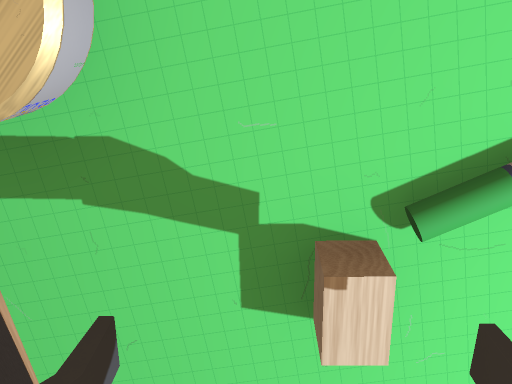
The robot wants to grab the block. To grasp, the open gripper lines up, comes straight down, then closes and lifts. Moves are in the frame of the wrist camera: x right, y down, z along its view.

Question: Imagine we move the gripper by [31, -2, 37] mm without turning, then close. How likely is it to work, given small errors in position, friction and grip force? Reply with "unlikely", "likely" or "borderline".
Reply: borderline

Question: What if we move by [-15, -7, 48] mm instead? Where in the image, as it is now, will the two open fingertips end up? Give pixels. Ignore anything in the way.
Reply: [117, 285] and [380, 290]

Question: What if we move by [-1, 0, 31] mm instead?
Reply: [139, 313] and [429, 319]
